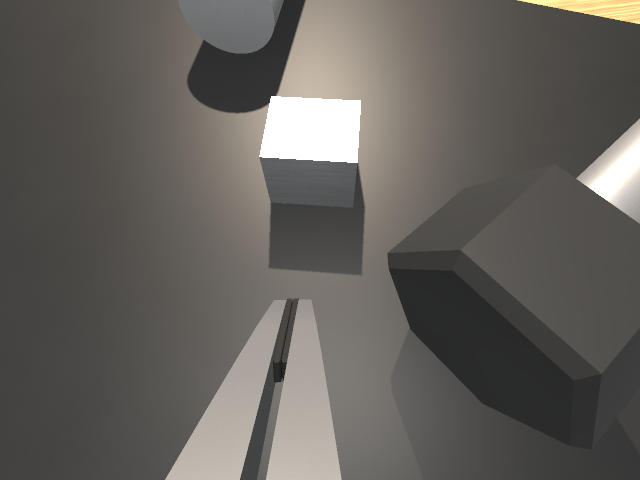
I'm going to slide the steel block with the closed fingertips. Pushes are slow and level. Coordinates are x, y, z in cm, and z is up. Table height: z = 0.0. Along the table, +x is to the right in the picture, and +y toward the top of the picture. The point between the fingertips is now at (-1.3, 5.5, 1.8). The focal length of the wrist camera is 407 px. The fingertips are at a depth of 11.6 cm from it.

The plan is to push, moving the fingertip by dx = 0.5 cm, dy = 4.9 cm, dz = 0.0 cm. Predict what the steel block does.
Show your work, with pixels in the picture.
The push goes from (293, 306) to (310, 167).
In the picture, it goes mostly up.
The center of mass is at (313, 154). Projected to the push's height, it's at (313, 146).
The push's line passes through the center of mass.
Pushing up, through the center of mass, slides it with almost no turn.
Answer: It slides along with almost no turn.
